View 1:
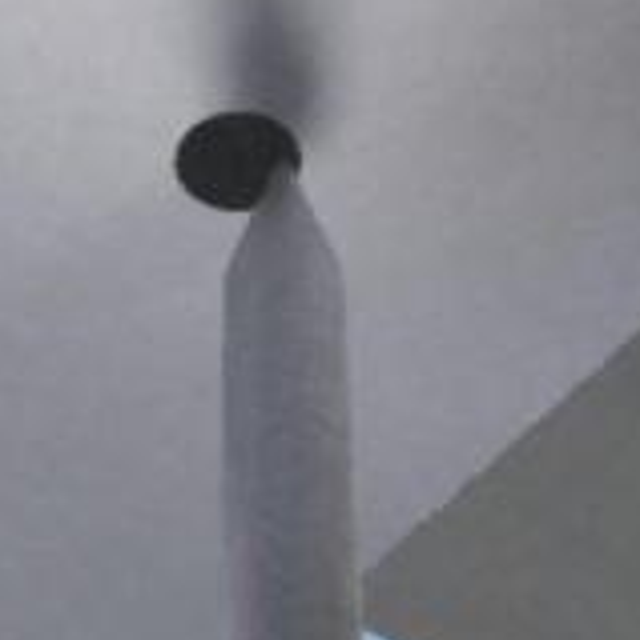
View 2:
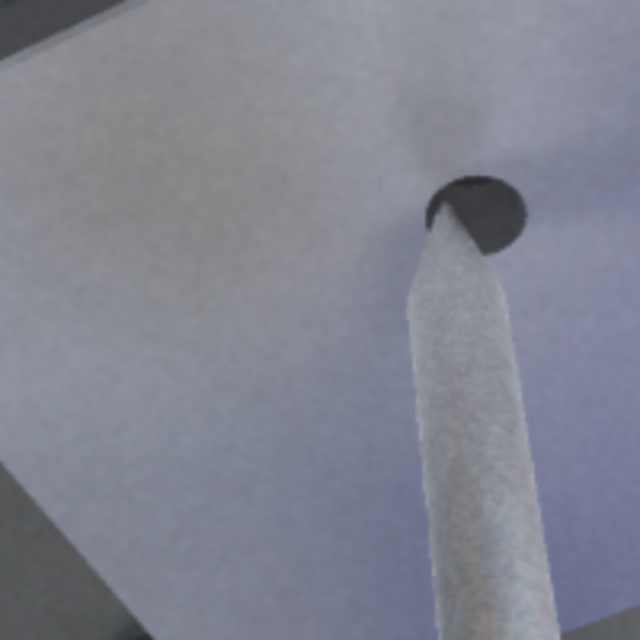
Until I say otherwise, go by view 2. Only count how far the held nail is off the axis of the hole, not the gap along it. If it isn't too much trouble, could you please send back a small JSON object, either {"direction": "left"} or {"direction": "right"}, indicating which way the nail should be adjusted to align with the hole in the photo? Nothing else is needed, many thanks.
{"direction": "right"}
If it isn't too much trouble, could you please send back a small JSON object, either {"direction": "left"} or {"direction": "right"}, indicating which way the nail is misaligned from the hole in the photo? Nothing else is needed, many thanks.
{"direction": "left"}
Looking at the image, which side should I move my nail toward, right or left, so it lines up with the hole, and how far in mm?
Right, 1.7 mm
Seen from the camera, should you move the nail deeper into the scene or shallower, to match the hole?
Deeper
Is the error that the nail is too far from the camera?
No
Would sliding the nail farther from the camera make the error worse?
No
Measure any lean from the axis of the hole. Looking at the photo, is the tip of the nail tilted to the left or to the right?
To the left.
